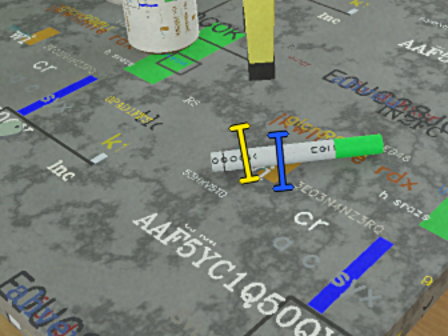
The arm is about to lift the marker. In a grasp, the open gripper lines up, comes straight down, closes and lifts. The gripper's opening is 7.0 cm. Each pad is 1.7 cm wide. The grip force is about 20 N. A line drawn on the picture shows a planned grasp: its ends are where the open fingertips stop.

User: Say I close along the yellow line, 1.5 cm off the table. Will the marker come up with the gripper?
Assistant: No.
